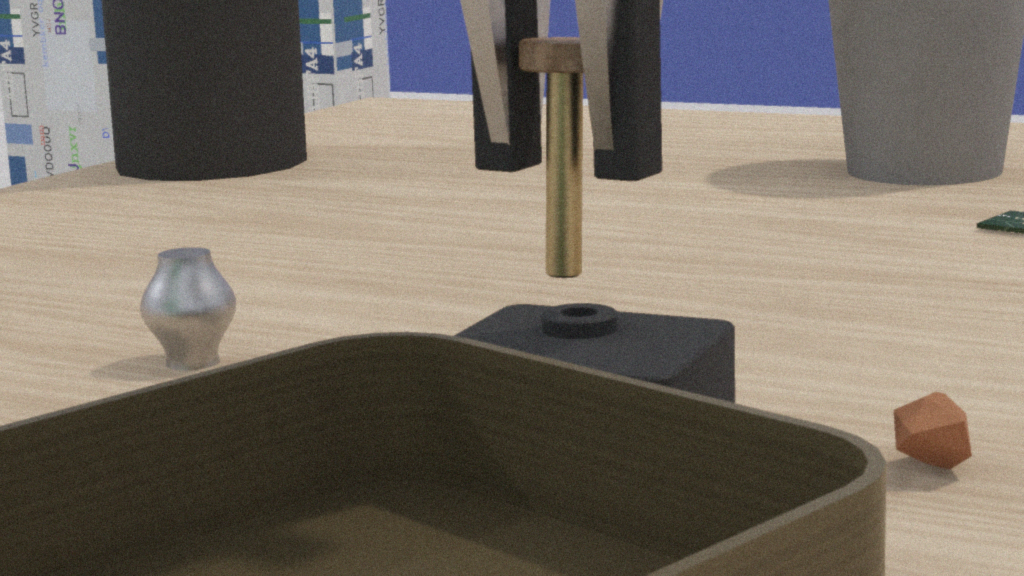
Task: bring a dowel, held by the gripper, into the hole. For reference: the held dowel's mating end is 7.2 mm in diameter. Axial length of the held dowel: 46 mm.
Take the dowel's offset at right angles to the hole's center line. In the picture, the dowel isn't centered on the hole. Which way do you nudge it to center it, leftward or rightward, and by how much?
Rightward, 2.9 mm
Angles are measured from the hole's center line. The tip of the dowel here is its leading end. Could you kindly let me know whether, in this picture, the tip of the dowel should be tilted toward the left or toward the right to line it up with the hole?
The tip should be tilted toward the right.
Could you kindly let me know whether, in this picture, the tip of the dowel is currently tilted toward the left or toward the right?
The tip is tilted toward the left.
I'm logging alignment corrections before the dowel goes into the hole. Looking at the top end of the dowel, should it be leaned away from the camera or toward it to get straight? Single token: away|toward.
toward
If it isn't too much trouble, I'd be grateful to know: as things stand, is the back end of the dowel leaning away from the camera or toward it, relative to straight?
Away
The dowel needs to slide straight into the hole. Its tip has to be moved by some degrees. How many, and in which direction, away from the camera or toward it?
2 degrees, away from the camera.
